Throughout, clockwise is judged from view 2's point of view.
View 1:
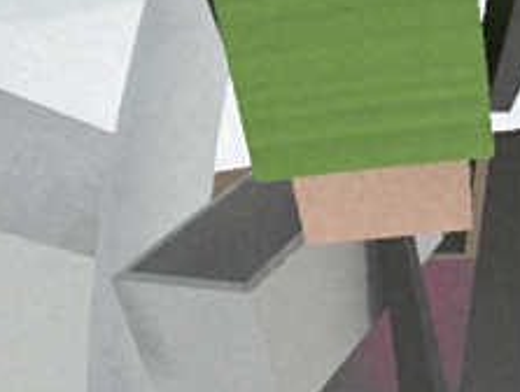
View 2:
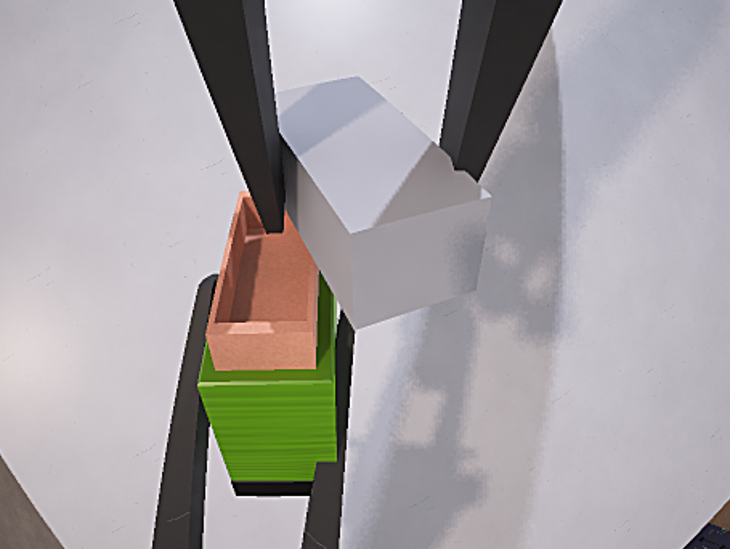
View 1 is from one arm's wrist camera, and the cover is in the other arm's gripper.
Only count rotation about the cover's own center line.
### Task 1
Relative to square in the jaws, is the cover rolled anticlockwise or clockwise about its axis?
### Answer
anticlockwise
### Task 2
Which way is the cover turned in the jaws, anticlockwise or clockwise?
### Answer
anticlockwise
